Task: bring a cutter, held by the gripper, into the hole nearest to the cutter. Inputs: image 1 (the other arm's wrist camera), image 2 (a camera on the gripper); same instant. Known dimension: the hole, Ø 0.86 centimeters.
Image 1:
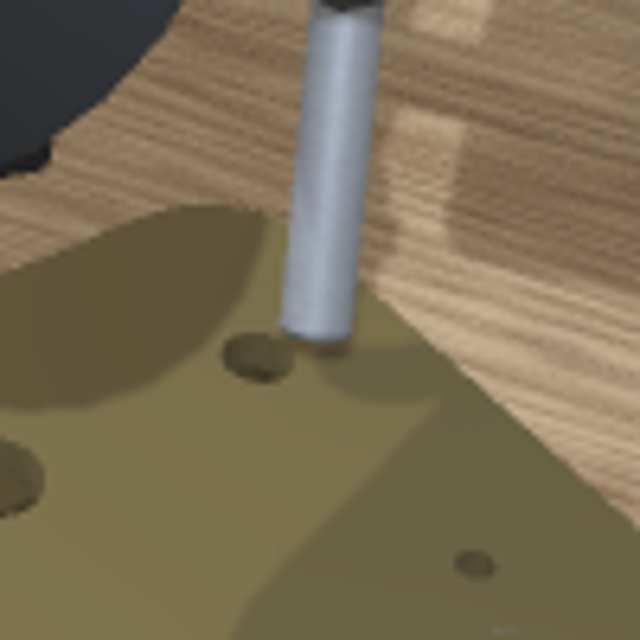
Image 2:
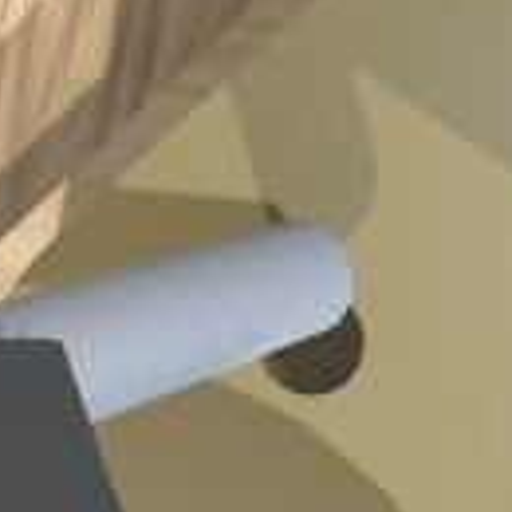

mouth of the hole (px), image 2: [310, 341]
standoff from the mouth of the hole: 4.4 mm

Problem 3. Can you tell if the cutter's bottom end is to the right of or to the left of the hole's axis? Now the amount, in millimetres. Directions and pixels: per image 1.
6.0 mm right
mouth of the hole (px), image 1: [258, 357]
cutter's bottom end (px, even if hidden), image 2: [309, 275]
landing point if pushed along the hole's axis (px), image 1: [310, 363]

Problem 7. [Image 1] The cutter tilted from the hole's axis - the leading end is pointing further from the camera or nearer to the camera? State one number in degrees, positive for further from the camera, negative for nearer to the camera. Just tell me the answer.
-28.8
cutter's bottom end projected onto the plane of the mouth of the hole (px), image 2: [309, 264]
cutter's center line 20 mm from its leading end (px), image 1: [331, 163]
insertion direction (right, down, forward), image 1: [-0.04, 0.82, 0.57]
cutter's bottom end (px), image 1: [315, 335]
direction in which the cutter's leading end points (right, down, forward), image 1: [-0.08, 0.99, 0.10]
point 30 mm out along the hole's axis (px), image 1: [286, 155]

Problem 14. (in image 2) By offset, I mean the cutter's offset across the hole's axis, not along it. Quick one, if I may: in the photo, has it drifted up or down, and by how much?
Up, 6.0 mm
